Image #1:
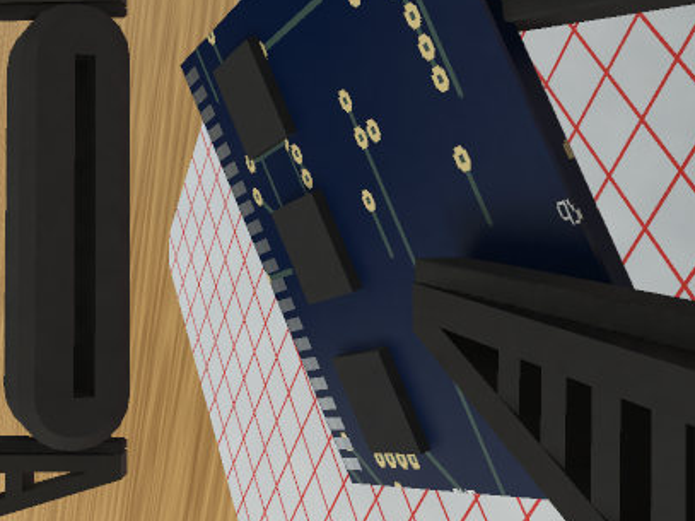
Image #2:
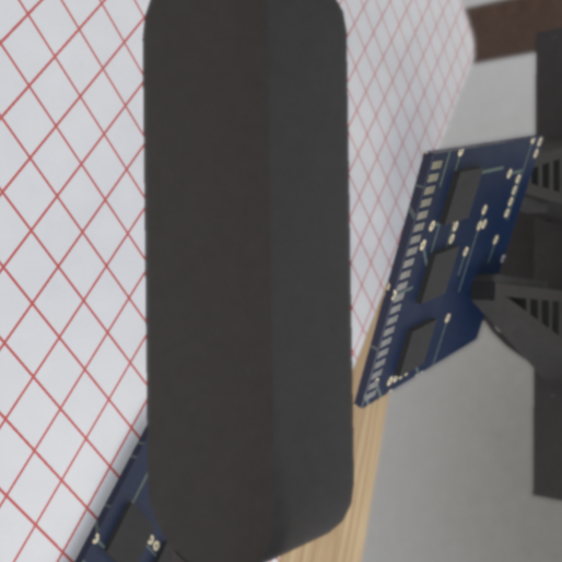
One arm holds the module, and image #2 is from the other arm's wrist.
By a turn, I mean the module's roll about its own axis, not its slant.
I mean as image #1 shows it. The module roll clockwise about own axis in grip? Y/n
no
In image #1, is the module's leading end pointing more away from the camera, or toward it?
away
